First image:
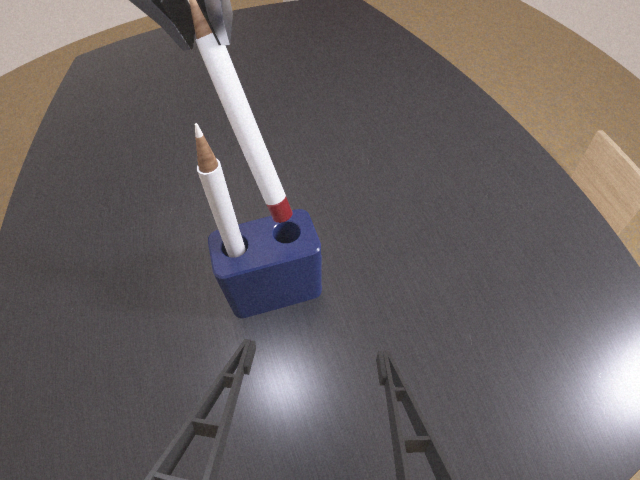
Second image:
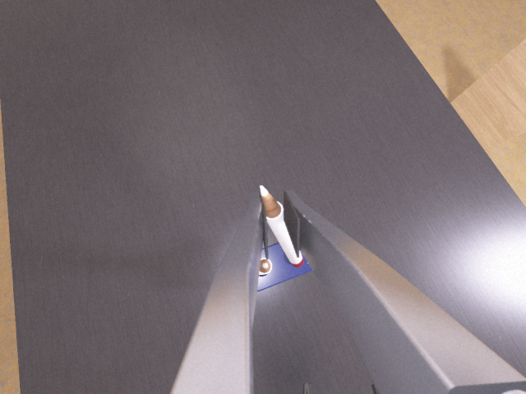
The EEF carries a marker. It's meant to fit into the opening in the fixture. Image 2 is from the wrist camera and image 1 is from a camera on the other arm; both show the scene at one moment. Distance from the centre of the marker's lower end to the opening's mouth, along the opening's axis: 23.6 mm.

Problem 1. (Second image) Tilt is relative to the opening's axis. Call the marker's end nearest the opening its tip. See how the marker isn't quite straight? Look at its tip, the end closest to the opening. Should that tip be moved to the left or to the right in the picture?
Left
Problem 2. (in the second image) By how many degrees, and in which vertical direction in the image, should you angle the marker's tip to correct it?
13° up
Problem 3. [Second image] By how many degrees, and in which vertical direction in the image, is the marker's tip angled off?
13° down
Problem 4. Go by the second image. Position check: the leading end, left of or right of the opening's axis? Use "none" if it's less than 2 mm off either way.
none
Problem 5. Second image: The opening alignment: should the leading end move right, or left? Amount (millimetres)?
Left, 1 mm
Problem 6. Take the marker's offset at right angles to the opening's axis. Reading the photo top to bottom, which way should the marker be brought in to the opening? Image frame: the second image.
Toward the top
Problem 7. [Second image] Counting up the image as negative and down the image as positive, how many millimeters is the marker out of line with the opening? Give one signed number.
+7 mm
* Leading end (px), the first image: [283, 217]
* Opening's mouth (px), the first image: [286, 231]
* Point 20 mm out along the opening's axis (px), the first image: [283, 212]
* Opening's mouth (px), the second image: [292, 255]
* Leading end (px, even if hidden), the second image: [297, 261]
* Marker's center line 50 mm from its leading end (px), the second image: [289, 244]
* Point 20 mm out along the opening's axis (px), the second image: [295, 254]
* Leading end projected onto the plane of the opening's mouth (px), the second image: [293, 262]
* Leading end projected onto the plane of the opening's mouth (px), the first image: [286, 240]
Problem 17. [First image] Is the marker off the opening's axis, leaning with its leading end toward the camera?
Yes
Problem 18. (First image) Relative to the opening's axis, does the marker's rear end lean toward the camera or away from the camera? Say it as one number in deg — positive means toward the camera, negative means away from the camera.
-17
